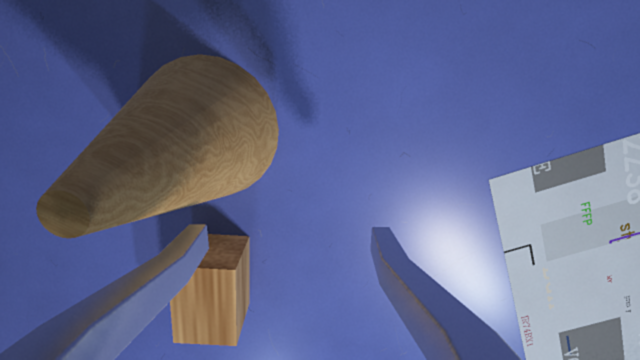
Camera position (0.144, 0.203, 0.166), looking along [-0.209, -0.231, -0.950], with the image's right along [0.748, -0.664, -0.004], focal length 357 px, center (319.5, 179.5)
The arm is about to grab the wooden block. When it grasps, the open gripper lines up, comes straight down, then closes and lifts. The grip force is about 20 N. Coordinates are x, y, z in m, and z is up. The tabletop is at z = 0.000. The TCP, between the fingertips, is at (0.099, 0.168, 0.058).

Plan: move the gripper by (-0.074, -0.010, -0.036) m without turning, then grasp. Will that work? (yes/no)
yes

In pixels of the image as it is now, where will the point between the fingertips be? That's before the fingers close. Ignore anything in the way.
(199, 309)

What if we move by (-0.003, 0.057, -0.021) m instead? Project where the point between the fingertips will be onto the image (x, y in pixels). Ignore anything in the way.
(180, 109)

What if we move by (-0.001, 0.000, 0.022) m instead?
(278, 278)
